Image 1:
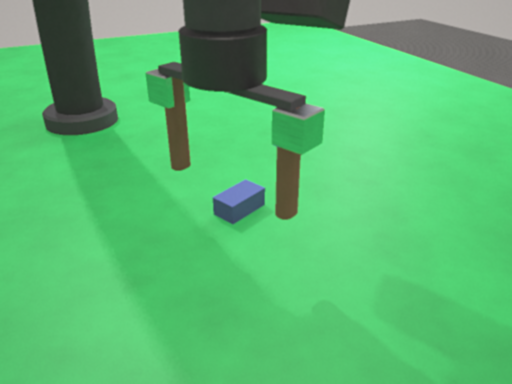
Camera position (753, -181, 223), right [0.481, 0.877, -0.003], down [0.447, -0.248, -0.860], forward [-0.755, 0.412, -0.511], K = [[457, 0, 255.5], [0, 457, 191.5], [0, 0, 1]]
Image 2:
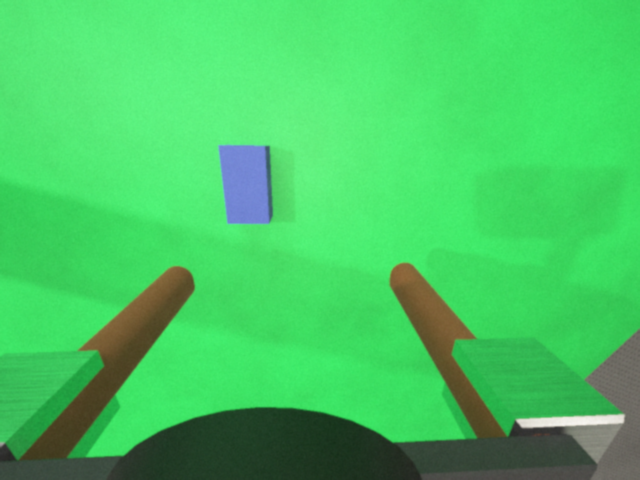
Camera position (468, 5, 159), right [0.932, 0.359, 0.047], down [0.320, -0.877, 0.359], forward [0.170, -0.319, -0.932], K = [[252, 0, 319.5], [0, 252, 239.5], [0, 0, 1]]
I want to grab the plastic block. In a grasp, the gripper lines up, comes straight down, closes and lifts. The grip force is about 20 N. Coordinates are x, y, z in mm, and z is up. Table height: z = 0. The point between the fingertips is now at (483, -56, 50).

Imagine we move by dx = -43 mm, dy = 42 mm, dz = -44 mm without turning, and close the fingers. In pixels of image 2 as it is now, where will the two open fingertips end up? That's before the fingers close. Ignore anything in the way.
(163, 156) and (332, 157)

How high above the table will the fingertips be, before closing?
6 mm

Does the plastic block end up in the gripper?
Yes.

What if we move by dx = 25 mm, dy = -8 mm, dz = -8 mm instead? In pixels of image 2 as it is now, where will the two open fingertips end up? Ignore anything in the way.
(245, 299) and (418, 296)

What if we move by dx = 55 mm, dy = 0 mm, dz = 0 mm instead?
(302, 311) and (479, 307)

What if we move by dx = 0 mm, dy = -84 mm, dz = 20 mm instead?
(146, 434) and (329, 426)

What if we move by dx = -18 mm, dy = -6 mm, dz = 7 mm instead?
(146, 287) and (354, 283)
